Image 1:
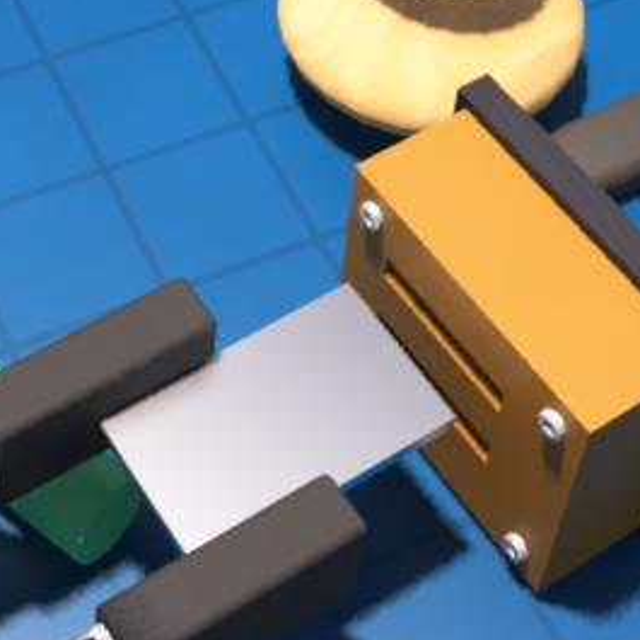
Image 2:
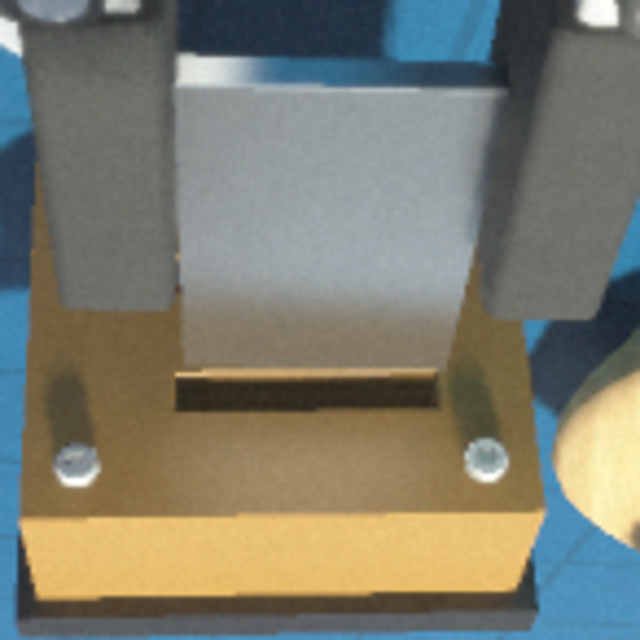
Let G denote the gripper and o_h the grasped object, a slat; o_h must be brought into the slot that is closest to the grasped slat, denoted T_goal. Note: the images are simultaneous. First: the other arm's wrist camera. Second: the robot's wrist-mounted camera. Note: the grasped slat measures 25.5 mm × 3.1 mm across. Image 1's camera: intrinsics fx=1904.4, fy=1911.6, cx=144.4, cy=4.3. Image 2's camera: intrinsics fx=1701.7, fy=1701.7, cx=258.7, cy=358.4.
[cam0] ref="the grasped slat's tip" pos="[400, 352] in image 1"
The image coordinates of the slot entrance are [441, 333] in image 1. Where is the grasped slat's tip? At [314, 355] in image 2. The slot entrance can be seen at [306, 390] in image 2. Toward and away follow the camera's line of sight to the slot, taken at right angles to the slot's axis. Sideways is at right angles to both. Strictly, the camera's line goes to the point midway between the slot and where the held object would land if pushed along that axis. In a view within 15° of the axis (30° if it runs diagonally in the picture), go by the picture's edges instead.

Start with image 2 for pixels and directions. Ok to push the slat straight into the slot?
Not yet. Roll the slat 2 degrees counterclockwise, as seen from its tail end. Then slide it straight in.
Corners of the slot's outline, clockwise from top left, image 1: [387, 260], [502, 393], [498, 409], [385, 276]
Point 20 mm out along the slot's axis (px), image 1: [328, 397]
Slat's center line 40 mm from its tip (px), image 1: [162, 487]
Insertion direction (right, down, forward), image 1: [0.85, -0.39, 0.36]
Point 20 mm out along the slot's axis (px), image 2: [316, 284]
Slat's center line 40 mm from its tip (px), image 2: [339, 97]
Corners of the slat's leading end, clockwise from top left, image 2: [184, 339], [444, 345], [445, 372], [183, 366]
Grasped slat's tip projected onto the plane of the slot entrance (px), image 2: [311, 391]
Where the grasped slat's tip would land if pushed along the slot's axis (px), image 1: [440, 330]
